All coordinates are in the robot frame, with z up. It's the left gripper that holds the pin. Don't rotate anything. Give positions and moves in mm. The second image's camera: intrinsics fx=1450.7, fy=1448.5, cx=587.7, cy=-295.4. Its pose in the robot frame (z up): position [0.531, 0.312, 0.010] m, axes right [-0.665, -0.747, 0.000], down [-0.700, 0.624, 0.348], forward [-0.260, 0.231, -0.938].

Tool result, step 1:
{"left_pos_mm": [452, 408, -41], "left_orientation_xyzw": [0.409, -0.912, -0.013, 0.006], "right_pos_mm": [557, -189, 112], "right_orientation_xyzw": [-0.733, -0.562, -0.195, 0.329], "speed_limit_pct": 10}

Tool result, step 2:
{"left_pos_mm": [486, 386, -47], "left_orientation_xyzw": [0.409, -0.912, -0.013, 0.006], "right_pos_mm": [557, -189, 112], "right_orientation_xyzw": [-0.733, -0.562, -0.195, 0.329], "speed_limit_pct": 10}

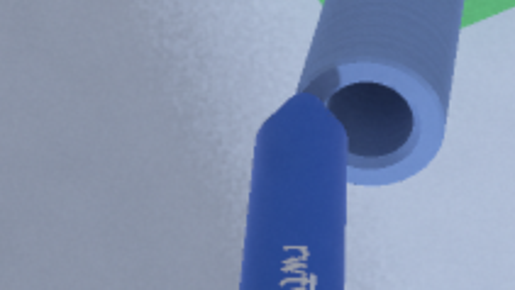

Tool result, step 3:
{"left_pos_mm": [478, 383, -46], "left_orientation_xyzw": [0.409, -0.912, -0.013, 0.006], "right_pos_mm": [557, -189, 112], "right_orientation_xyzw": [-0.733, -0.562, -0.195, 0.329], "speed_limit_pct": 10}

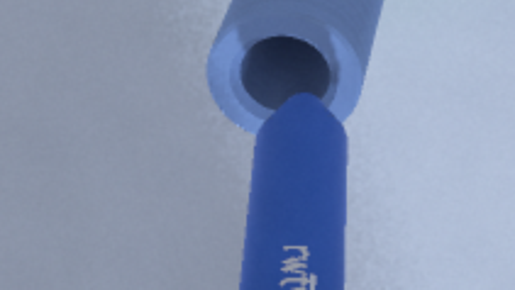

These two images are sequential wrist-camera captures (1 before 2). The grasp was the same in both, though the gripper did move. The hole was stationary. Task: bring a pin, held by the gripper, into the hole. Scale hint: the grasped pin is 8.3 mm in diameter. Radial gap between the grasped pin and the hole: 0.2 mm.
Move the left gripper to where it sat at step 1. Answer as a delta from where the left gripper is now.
[-26, 25, 5]
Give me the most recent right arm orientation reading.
[-0.733, -0.562, -0.195, 0.329]
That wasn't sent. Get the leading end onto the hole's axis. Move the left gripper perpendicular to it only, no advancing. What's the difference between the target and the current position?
[3, 0, 0]
